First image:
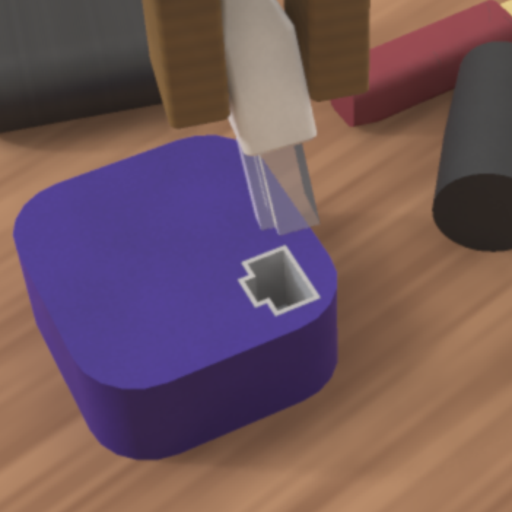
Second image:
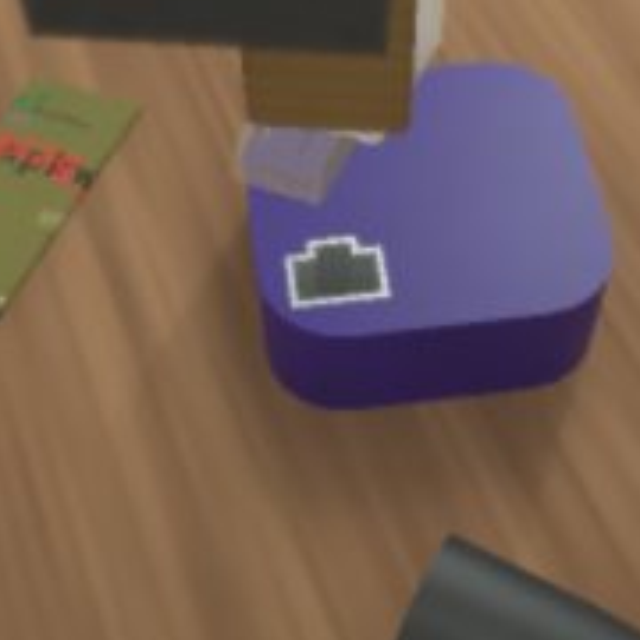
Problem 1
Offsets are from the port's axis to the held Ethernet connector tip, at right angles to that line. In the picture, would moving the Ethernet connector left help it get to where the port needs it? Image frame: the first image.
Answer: Yes
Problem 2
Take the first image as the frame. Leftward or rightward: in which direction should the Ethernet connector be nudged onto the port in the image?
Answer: Leftward
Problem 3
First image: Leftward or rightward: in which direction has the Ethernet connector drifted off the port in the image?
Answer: Rightward
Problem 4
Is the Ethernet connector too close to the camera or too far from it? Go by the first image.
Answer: Too close
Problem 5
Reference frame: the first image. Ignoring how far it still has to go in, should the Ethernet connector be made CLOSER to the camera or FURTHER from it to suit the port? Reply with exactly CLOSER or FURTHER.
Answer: FURTHER
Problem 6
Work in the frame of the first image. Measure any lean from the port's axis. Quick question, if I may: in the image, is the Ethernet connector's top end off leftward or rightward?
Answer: It is off 9° leftward.
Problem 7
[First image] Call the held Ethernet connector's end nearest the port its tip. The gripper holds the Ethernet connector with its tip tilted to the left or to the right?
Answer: The tip is tilted to the right.
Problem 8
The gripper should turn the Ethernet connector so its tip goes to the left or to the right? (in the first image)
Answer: So the tip goes to the left.
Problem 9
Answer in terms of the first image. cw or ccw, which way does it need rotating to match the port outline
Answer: ccw
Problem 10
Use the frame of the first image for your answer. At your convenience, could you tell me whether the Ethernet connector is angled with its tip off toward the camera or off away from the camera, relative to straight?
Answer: Toward
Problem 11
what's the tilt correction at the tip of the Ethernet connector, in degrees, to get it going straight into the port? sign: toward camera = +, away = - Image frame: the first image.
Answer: -20°
